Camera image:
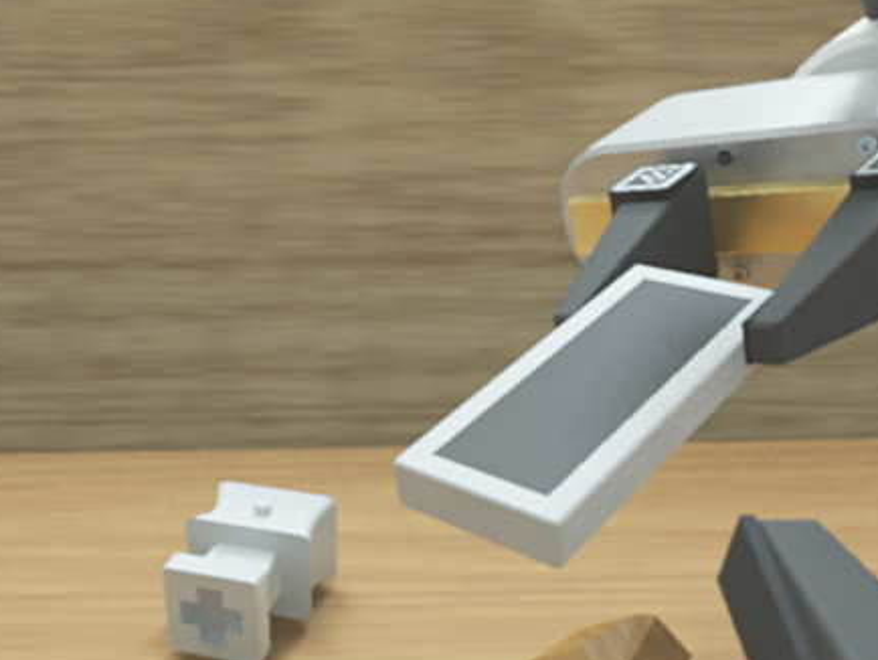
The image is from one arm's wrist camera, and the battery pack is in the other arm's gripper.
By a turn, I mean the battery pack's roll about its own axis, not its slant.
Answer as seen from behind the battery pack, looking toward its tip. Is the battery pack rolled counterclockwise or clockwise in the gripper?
Counterclockwise
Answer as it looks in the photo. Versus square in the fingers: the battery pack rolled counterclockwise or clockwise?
Clockwise
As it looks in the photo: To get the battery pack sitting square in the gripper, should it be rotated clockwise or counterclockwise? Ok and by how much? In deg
Counterclockwise, 11°
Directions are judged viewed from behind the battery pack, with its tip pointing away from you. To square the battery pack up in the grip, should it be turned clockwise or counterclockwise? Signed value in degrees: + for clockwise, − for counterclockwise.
11
